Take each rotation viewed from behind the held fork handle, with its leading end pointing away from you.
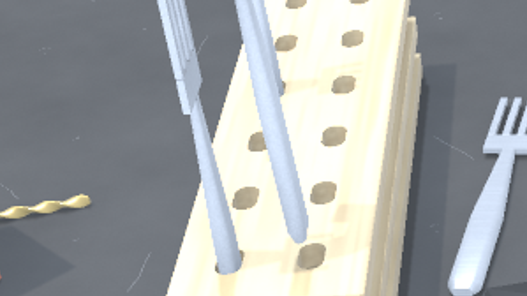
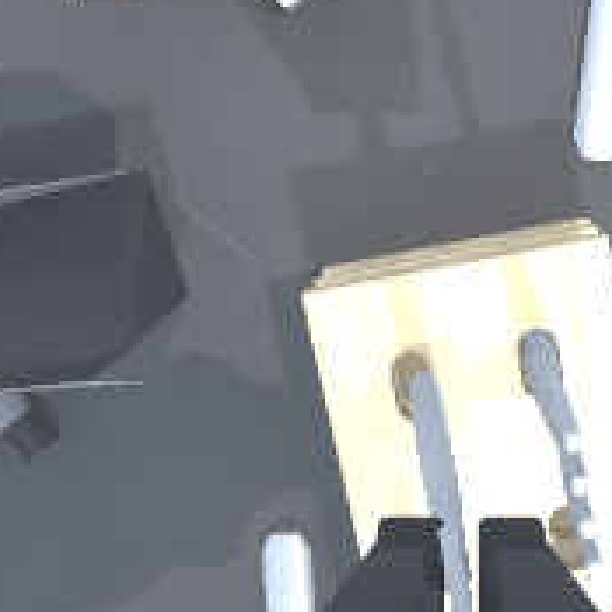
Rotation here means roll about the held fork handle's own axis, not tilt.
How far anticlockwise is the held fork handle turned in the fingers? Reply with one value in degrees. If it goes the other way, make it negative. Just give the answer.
+10.3
